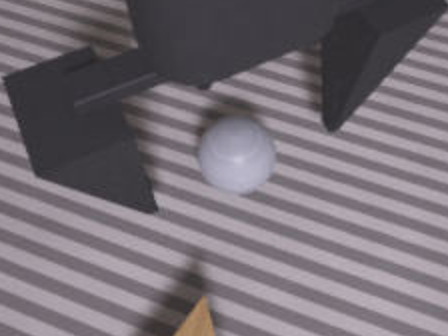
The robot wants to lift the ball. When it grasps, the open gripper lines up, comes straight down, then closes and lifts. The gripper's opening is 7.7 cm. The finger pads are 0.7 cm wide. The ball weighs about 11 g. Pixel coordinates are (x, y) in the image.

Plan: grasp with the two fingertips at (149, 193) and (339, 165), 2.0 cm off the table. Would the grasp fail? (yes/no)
yes
